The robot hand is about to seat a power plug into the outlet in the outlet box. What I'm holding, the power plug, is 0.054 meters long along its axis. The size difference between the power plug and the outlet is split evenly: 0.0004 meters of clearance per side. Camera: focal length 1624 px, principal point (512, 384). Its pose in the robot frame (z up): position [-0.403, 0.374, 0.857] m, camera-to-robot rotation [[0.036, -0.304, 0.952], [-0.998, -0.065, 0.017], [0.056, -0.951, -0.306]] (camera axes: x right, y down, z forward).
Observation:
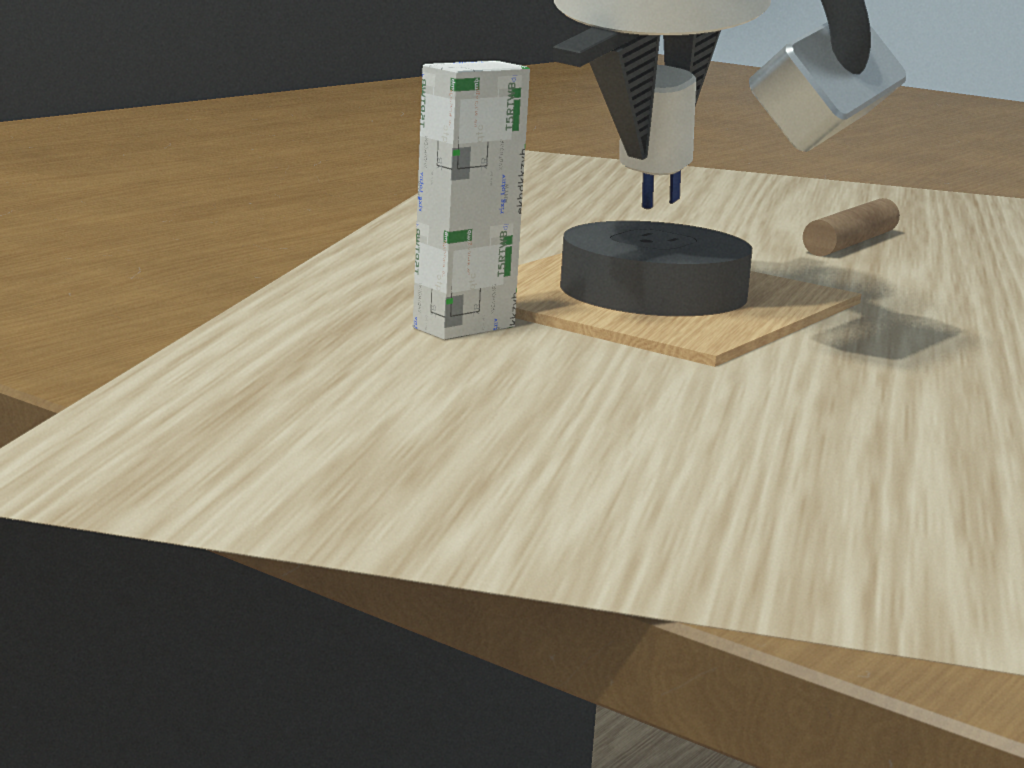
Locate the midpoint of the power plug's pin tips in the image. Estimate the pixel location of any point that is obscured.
(654, 202)
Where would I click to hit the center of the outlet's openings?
(653, 239)
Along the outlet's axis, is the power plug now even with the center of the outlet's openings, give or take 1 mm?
No
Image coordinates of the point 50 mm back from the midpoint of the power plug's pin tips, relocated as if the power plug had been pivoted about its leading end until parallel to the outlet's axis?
(665, 80)
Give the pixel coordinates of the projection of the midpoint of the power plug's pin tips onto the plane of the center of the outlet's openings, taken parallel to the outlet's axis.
(651, 237)
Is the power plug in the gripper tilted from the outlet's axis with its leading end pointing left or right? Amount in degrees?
Right, 2.9 degrees
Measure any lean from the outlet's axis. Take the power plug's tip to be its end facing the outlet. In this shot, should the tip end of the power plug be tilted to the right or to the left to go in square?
It should be tilted to the left.
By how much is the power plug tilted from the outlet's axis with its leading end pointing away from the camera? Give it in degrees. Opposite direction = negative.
+13.1
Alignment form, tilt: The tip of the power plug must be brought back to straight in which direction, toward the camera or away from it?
The tip must be brought back 13.1° toward the camera.
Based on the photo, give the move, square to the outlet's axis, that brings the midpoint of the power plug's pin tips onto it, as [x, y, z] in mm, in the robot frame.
[-2.2, -0.6, 0.0]
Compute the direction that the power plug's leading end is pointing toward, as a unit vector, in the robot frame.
[0.22, -0.06, -0.97]
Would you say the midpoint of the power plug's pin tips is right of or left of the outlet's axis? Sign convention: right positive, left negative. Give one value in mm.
-0.8
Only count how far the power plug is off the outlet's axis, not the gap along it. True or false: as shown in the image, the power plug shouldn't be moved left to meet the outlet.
True
